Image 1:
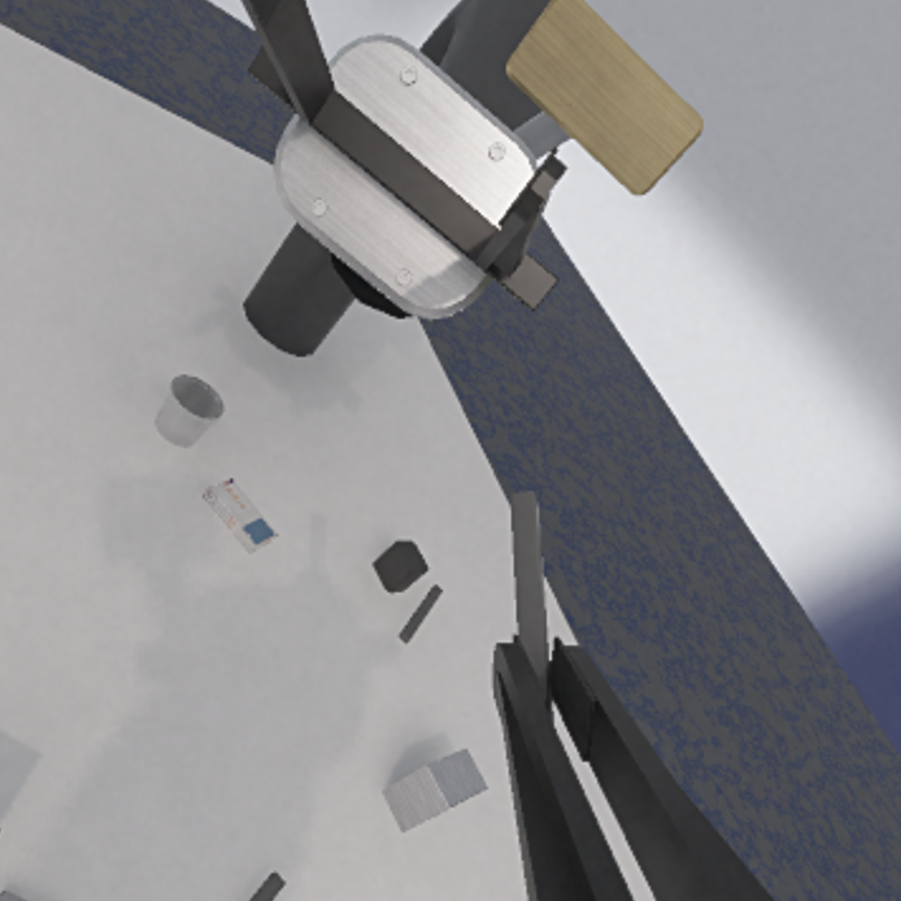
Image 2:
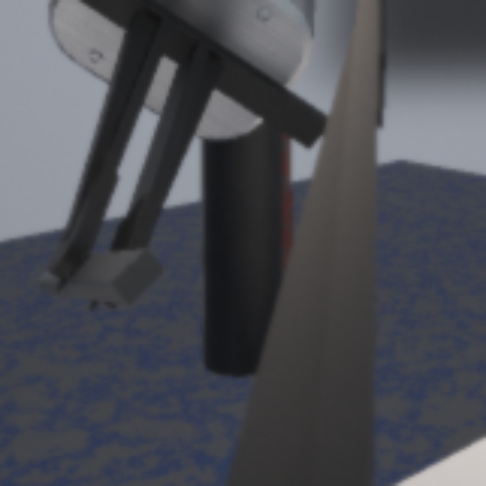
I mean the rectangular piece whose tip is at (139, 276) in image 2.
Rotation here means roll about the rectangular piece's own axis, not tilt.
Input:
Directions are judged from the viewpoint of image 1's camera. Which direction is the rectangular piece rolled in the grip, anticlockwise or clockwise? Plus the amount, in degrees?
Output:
anticlockwise, 19 deg

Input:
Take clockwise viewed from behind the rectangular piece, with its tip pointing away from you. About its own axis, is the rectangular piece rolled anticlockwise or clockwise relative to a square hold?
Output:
anticlockwise

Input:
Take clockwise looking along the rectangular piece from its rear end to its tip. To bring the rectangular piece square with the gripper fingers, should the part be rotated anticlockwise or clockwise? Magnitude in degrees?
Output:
clockwise, 19 deg

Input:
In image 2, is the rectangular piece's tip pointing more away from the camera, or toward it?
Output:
toward

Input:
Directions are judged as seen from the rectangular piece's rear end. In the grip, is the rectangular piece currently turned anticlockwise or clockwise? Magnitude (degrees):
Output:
anticlockwise, 19 deg
